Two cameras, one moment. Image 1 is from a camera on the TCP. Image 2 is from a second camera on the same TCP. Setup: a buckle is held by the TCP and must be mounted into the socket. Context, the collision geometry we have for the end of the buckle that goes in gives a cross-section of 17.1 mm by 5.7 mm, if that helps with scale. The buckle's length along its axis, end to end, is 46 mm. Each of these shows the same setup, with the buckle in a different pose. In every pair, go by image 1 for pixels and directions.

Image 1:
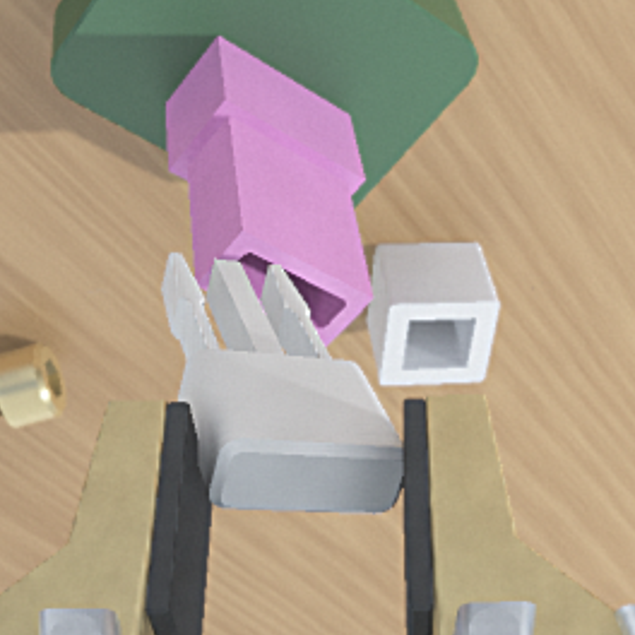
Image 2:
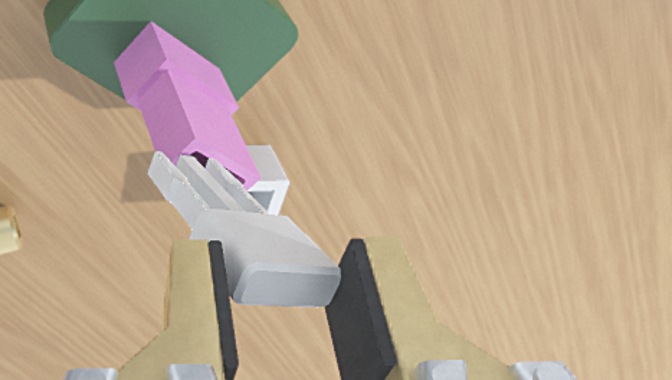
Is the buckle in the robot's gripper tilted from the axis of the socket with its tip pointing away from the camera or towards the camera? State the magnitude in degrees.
away, 11 deg
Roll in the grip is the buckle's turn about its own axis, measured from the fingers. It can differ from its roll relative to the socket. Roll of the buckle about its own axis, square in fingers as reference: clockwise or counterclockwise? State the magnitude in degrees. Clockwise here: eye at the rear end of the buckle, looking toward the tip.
clockwise, 17 deg
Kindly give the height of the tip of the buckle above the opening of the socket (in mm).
3.0 mm

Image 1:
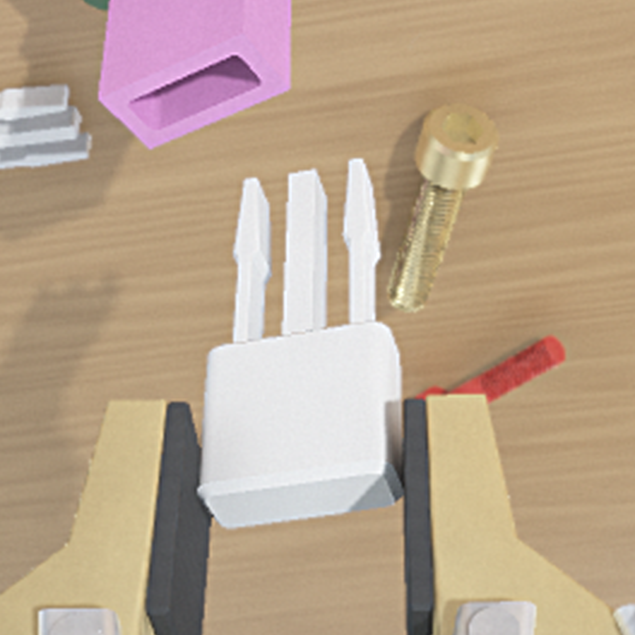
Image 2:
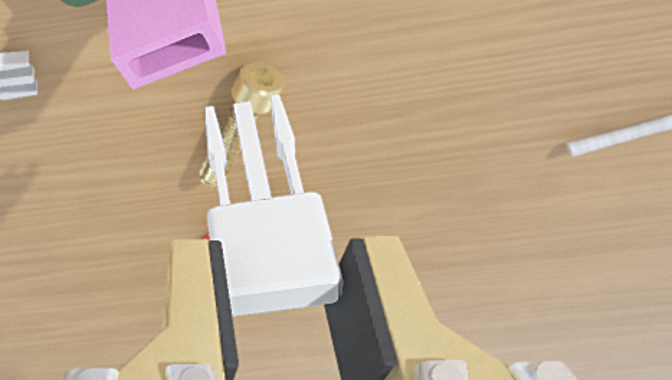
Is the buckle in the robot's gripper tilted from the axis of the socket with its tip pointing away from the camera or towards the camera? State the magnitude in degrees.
away, 4 deg
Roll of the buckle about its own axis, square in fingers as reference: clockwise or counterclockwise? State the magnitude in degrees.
counterclockwise, 13 deg
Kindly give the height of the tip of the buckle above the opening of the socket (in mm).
13.6 mm

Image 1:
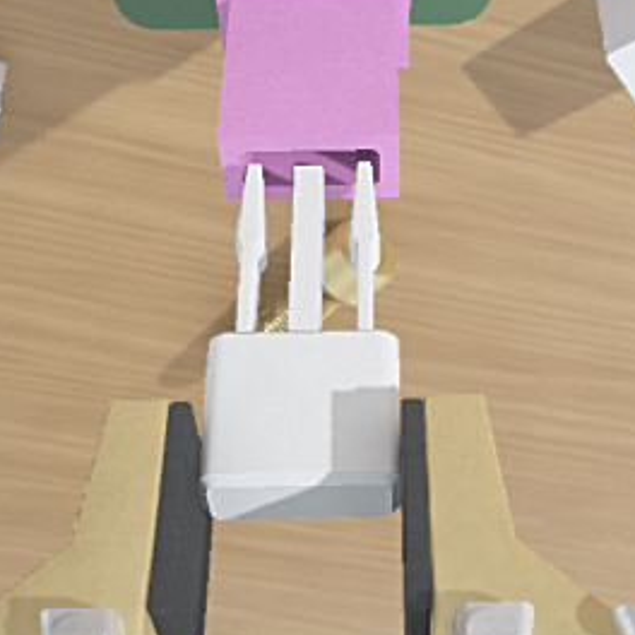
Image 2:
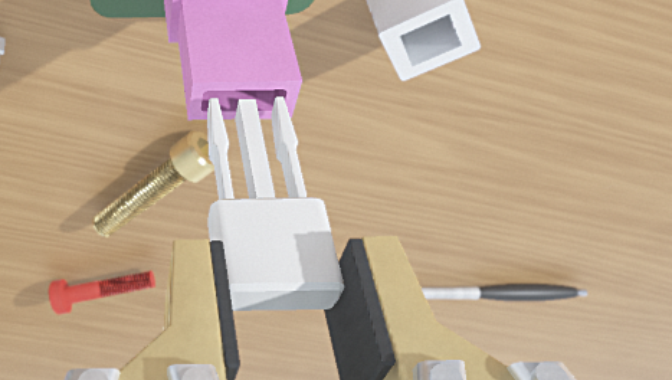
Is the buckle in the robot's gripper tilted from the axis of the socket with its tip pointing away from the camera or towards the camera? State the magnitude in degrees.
0 deg
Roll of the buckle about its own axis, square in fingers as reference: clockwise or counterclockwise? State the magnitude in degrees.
0 deg
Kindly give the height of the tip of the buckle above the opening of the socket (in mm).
1.9 mm

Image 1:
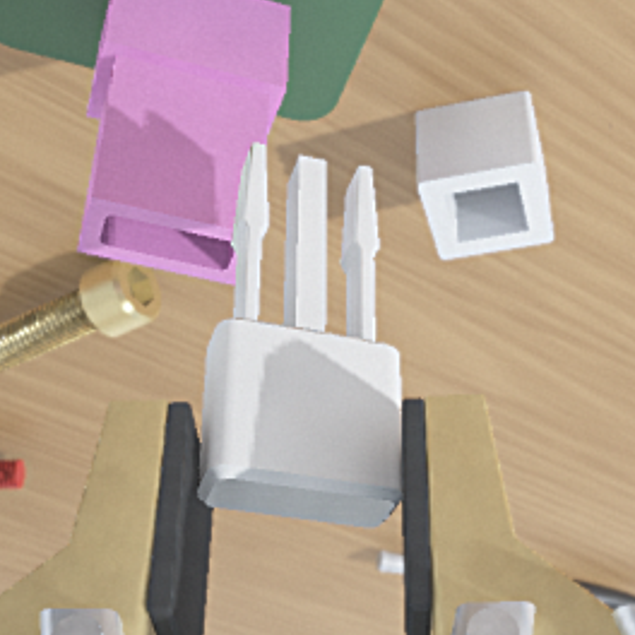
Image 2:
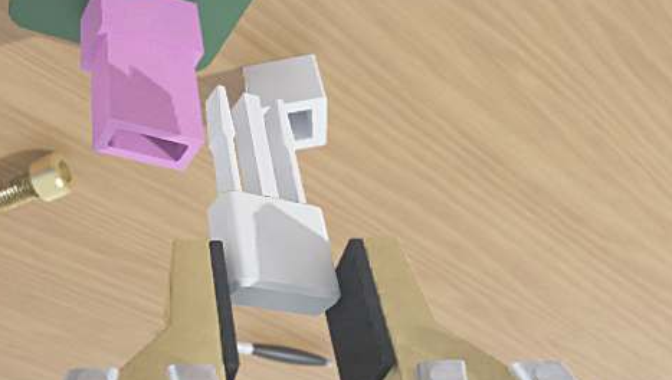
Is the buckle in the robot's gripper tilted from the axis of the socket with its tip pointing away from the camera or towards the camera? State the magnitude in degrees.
towards, 2 deg
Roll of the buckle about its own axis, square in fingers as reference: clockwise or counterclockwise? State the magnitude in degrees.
clockwise, 20 deg
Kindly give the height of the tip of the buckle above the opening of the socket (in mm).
0.4 mm
